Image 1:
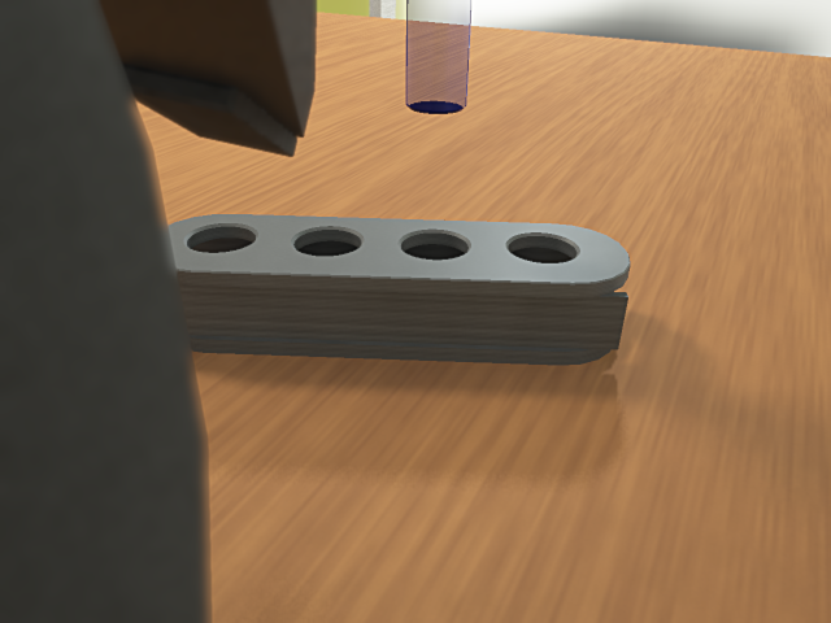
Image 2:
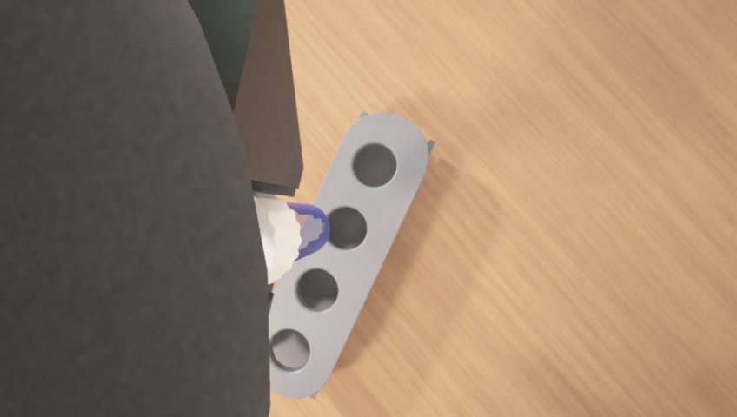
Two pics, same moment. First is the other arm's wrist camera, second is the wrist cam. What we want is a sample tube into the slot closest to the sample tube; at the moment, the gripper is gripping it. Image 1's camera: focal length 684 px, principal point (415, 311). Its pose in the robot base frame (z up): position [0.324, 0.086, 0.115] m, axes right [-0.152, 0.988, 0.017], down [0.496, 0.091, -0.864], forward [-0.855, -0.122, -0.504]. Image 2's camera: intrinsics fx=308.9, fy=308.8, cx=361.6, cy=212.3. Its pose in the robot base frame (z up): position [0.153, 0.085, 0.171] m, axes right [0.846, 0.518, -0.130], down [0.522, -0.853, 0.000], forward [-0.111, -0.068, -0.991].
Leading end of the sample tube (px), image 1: (435, 107)
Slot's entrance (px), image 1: (434, 243)
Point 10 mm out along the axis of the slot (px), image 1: (435, 213)
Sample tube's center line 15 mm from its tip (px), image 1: (437, 51)
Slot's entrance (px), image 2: (345, 228)
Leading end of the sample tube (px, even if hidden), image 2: (306, 228)
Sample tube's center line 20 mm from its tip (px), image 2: (284, 232)
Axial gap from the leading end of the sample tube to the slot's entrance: 39.6 mm
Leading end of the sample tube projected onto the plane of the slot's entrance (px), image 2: (332, 224)
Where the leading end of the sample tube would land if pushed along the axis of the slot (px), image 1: (431, 235)
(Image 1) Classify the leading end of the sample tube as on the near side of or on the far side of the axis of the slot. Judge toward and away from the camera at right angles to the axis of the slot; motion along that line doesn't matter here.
Far side
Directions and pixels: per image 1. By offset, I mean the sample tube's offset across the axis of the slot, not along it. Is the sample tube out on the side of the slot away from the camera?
Yes
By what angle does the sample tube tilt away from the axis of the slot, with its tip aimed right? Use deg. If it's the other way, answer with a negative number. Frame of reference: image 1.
0
